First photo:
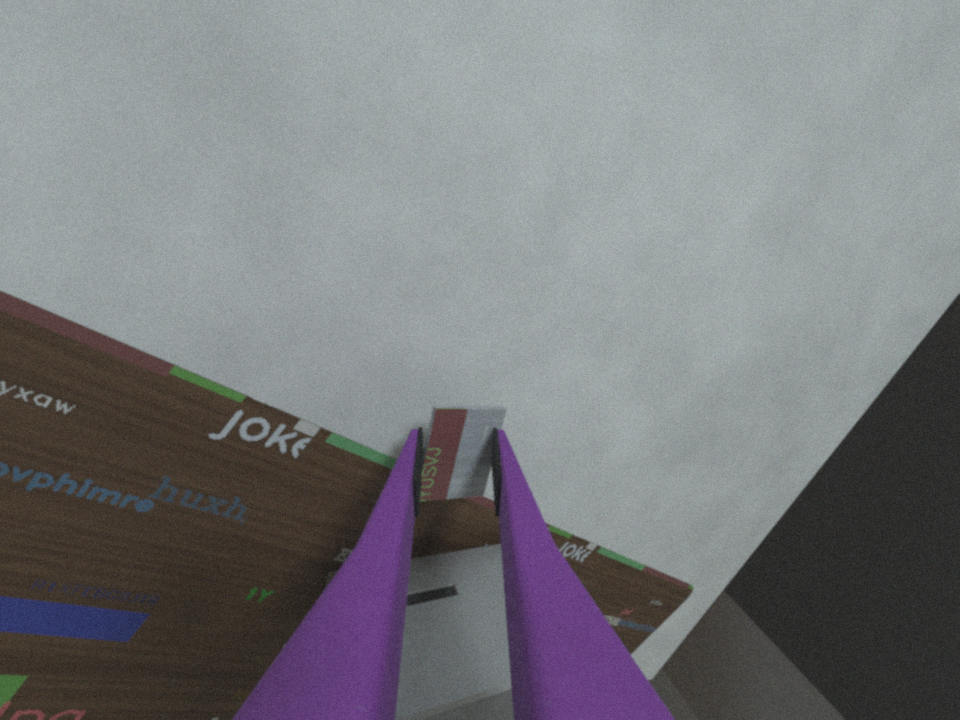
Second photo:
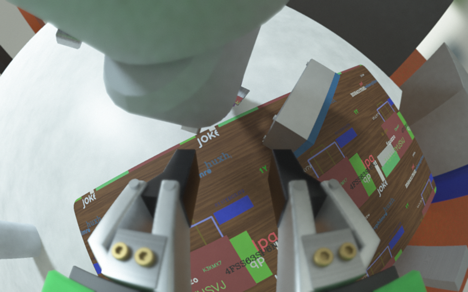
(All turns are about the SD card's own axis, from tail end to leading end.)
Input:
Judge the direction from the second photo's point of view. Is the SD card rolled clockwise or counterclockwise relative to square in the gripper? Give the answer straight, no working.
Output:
clockwise
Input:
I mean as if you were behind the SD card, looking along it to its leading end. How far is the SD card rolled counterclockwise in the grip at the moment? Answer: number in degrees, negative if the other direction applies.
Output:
+24.2
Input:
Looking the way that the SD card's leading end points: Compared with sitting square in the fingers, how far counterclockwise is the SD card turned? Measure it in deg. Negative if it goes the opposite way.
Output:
+24.2
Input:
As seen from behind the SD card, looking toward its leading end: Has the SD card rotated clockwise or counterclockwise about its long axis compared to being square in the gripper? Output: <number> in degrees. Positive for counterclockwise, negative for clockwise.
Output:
+24.2
